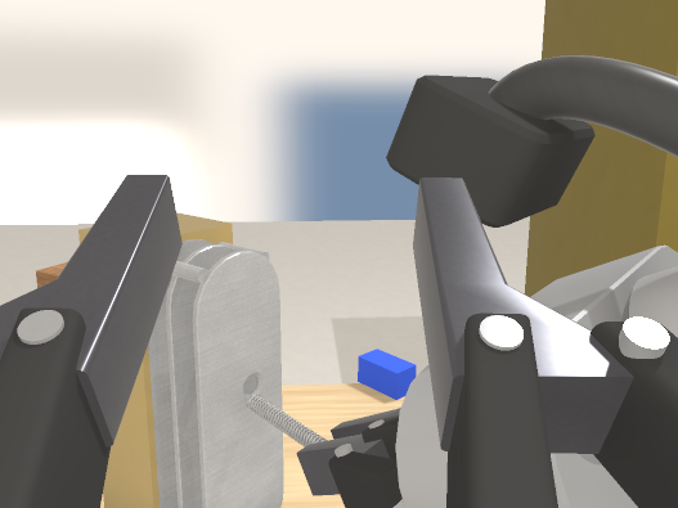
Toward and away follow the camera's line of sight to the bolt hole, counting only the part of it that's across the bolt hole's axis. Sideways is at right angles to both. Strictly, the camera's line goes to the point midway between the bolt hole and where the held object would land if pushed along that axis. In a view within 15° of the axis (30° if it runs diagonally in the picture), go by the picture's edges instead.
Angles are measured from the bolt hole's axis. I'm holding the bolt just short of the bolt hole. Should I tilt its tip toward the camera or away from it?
Away from the camera.
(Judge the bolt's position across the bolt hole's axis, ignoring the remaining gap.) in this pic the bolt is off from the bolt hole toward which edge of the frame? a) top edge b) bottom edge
b
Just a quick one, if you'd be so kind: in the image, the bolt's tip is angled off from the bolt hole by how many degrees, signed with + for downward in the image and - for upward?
-8°
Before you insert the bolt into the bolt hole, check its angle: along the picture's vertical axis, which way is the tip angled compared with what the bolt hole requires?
Up
